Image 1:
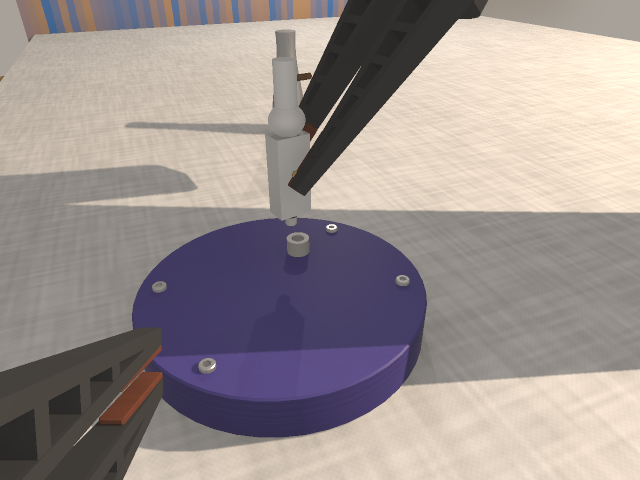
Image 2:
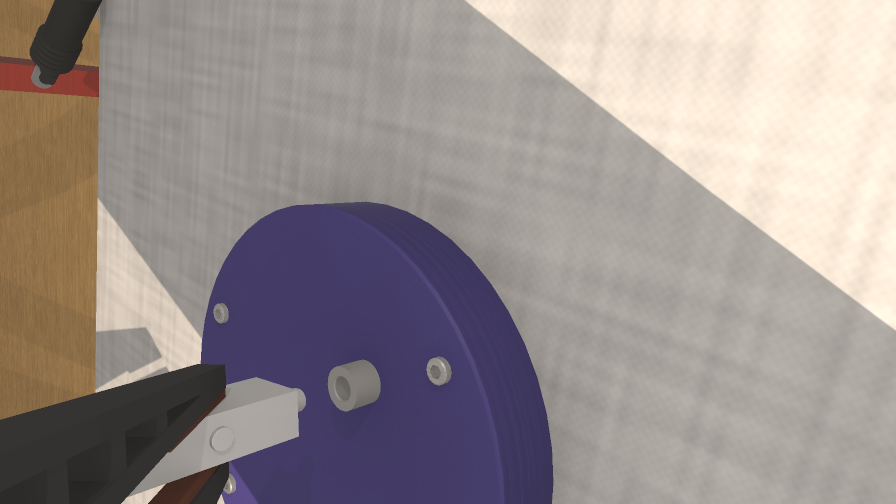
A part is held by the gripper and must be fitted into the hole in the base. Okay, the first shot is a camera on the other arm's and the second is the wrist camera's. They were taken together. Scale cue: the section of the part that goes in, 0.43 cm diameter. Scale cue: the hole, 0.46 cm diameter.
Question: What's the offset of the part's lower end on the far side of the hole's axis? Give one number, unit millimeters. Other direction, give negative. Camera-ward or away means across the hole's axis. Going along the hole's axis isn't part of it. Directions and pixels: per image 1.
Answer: -2.0
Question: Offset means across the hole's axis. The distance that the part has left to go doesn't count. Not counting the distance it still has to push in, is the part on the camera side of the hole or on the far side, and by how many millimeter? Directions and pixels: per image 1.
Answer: On the camera side, 2.0 mm.
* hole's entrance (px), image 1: (297, 237)
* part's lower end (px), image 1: (291, 223)
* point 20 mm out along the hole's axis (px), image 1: (296, 190)
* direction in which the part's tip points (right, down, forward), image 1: [0.01, 0.86, 0.51]
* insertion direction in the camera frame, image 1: [0.01, 0.85, 0.52]
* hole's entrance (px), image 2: (342, 388)
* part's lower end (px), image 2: (299, 398)
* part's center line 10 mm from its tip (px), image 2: (252, 413)
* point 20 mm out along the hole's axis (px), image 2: (249, 417)
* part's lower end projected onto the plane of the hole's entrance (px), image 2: (332, 388)
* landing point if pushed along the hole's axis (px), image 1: (292, 240)
